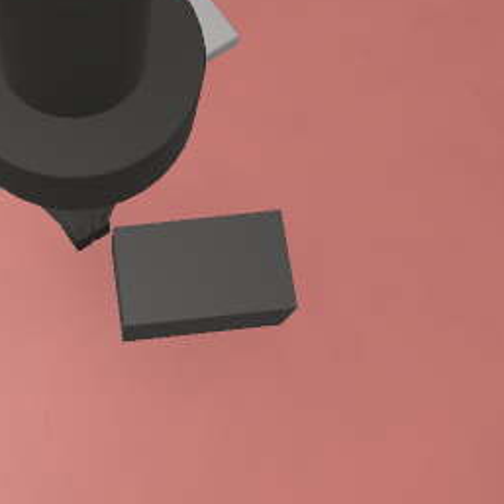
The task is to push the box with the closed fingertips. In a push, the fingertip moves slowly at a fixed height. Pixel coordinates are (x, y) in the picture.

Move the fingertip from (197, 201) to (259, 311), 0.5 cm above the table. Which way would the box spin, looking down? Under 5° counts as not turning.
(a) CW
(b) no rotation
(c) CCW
a
